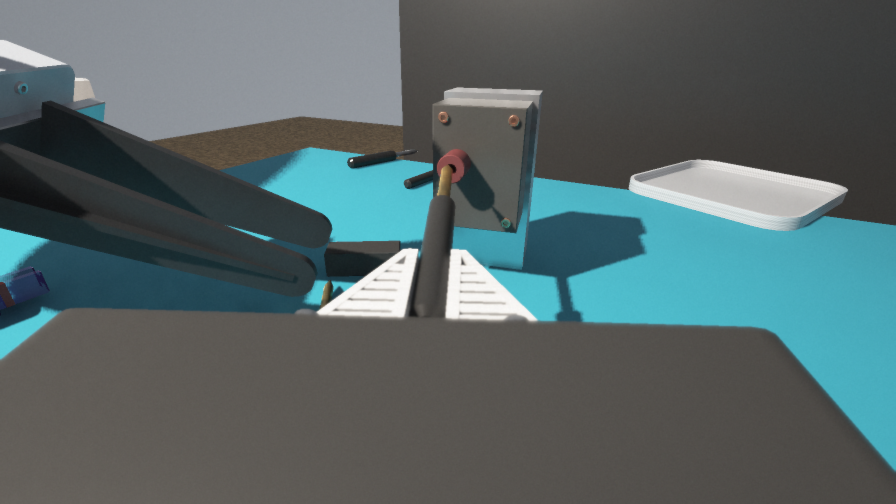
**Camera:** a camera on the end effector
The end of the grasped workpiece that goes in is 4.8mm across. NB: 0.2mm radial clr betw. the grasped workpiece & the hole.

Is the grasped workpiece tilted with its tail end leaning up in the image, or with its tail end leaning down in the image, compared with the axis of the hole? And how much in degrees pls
Down, 7°

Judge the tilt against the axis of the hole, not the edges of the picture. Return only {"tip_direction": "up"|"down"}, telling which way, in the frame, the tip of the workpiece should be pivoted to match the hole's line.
{"tip_direction": "down"}

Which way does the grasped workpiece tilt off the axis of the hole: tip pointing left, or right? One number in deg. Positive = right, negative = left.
-12

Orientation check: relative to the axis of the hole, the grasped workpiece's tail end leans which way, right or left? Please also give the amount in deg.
Right, 12°

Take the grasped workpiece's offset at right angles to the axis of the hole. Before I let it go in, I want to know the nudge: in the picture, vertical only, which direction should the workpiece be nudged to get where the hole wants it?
Down

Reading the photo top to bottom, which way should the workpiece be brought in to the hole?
Toward the bottom
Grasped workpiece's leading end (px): (447, 165)
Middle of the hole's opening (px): (450, 169)
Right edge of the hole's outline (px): (456, 169)
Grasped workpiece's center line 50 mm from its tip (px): (440, 218)
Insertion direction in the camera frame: [0.25, -0.41, 0.88]
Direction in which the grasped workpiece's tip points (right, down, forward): [0.05, -0.54, 0.84]
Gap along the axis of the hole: 4.8 mm
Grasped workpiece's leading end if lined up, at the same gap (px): (448, 172)
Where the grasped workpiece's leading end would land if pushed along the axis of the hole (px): (450, 162)
